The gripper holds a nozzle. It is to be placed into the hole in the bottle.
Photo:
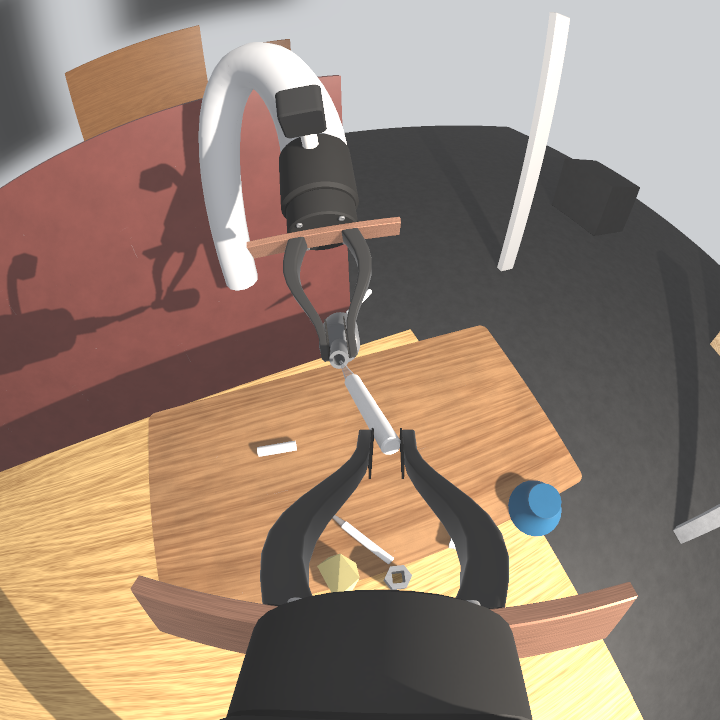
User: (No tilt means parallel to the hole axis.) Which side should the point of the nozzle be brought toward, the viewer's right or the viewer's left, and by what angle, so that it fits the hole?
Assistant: The viewer's right, 13°
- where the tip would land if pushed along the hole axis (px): [340, 359]
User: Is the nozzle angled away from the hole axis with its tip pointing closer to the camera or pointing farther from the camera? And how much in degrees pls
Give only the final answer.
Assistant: closer, 4°
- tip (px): [340, 361]
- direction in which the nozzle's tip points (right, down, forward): [-0.29, -0.39, 0.87]
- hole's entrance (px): [338, 359]
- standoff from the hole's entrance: 5.3 mm
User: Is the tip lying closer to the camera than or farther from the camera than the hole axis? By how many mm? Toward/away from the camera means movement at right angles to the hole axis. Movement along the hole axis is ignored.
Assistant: closer, 0.6 mm
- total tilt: 14°
